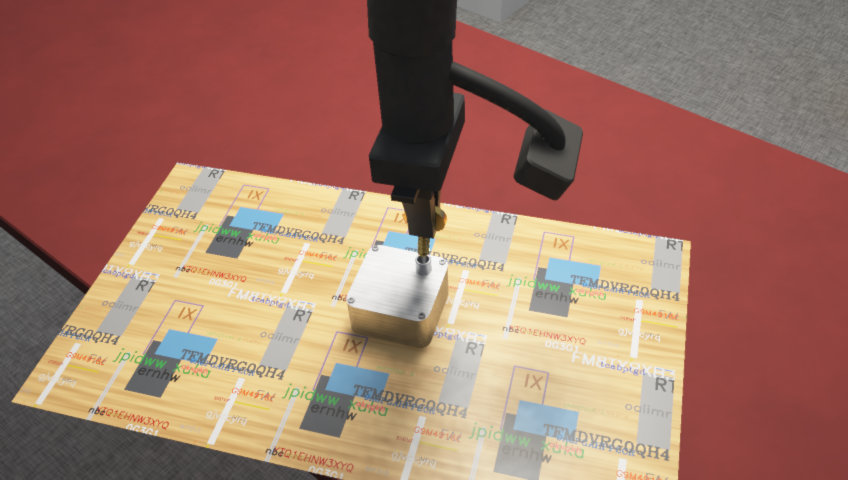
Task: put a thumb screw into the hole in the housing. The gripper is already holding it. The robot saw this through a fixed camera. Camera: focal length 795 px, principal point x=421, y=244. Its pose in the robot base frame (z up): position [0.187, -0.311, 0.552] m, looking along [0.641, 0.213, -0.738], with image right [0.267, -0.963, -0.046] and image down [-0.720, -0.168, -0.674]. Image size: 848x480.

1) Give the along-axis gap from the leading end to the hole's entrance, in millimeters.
11.9
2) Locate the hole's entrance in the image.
x=423, y=259
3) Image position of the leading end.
x=423, y=252
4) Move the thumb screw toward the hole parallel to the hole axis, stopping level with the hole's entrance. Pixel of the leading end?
x=423, y=262
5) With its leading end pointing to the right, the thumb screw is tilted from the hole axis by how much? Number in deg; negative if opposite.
-5
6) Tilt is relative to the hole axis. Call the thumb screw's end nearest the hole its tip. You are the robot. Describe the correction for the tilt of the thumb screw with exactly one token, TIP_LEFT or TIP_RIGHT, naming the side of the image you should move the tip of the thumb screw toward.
TIP_RIGHT
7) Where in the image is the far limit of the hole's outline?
x=422, y=254
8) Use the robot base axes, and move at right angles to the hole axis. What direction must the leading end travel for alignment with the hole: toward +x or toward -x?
+x
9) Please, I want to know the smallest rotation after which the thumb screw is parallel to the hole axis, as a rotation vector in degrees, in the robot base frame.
[-5, 0, 0]
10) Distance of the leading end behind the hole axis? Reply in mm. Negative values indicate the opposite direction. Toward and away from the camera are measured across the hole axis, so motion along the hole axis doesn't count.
-3.3
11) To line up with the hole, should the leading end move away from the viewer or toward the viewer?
Away
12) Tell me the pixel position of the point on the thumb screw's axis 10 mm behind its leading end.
x=423, y=244
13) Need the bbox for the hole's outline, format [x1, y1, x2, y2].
[416, 254, 429, 263]
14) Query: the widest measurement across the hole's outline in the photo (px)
13
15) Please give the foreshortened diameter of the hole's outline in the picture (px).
9
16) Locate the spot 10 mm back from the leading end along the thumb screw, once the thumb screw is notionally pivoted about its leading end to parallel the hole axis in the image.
x=422, y=244
